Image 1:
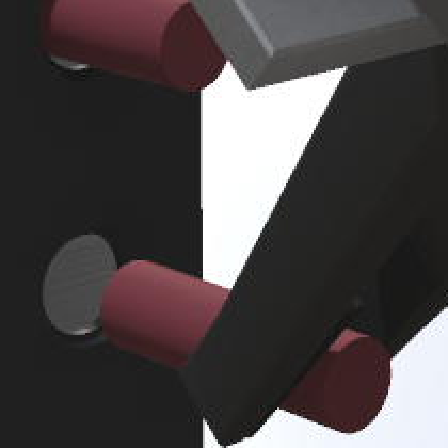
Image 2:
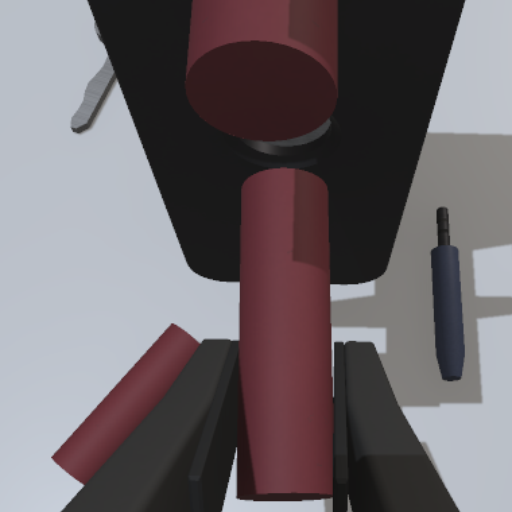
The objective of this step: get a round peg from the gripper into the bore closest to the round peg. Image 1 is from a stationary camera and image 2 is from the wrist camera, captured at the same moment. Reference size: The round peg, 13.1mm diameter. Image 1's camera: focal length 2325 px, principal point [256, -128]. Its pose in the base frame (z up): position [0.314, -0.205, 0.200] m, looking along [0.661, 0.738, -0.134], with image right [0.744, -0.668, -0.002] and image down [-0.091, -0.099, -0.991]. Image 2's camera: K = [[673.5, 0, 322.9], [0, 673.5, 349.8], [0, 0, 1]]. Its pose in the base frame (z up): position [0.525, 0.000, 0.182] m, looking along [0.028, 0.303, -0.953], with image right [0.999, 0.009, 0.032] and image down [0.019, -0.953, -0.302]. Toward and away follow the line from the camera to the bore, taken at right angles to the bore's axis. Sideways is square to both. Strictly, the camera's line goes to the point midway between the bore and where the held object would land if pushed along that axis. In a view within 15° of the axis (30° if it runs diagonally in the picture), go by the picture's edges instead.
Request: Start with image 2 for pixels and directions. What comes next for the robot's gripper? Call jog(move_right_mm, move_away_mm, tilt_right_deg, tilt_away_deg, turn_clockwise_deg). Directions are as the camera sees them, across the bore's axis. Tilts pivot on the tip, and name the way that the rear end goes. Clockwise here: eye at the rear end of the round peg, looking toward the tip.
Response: jog(-0.7, -0.4, -2, 0, 0)
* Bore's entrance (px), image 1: [90, 286]
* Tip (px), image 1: [133, 303]
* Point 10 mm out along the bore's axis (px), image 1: [132, 302]
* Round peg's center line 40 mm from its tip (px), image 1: [327, 374]
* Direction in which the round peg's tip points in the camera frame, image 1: [-0.69, -0.10, 0.72]
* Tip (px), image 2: [284, 191]
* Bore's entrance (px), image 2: [282, 136]
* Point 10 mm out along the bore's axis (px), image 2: [280, 192]
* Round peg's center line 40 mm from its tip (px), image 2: [285, 454]
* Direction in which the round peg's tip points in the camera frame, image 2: [-0.02, -0.96, 0.29]
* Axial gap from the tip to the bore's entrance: 9.6 mm
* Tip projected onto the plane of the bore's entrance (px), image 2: [286, 137]
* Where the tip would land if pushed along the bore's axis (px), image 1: [93, 288]
